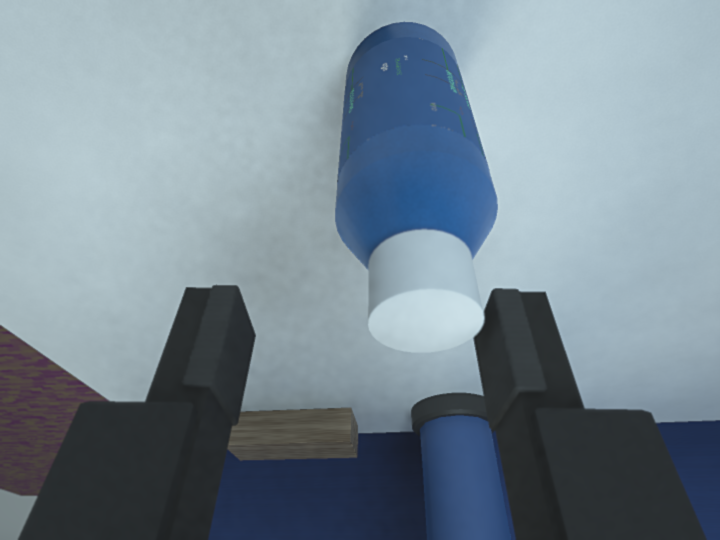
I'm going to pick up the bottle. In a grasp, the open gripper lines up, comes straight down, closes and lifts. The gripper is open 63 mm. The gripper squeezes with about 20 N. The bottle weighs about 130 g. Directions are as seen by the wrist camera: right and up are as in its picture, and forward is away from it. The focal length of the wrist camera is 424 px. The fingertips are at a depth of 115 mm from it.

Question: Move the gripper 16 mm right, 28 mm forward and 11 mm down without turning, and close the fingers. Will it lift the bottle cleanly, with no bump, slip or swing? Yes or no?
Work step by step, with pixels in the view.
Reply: Open fingertips: [317, 334] and [504, 337]
Their height above the table: 106 mm
Way in: clear.
Between the pads: nothing. They close 11 mm to the side of it.
Answer: No

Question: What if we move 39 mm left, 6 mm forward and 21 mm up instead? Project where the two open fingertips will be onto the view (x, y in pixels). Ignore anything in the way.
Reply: [118, 236] and [338, 239]

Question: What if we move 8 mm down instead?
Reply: [248, 340] and [481, 343]

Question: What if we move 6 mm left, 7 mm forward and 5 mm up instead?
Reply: [233, 290] and [452, 293]

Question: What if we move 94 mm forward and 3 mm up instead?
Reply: [298, 286] and [426, 287]

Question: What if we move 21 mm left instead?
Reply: [172, 311] and [405, 314]

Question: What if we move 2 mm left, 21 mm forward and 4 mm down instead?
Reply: [258, 317] and [454, 320]

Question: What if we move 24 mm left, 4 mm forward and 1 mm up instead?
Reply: [165, 306] and [389, 308]

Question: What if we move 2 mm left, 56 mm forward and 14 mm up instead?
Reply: [280, 263] and [436, 264]
